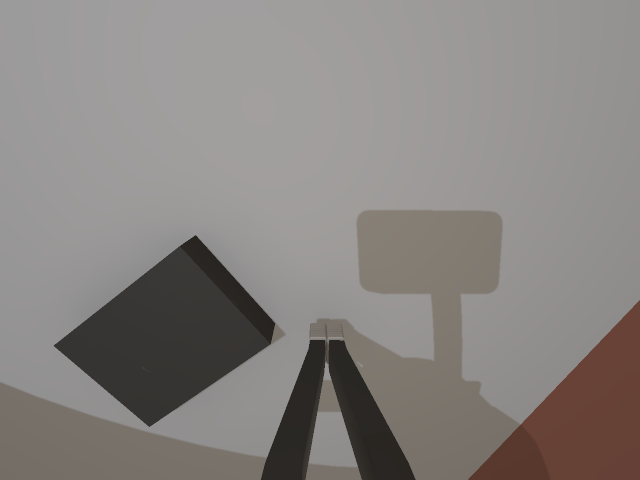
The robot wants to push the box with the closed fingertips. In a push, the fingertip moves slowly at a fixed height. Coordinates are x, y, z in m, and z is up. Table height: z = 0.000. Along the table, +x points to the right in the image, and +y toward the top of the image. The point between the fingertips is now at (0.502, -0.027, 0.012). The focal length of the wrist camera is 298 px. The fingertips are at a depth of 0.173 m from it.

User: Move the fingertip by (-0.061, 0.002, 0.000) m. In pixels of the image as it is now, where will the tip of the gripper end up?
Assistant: (219, 333)

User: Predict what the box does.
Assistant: It slides along with almost no turn.

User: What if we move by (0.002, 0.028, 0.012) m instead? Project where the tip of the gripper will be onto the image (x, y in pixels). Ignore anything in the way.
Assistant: (330, 301)

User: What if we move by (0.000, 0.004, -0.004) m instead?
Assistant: (325, 326)

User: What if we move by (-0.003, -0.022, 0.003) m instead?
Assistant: (320, 370)

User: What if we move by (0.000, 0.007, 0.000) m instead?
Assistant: (325, 324)

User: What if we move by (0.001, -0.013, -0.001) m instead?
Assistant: (326, 353)

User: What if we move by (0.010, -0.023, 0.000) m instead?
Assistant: (342, 368)
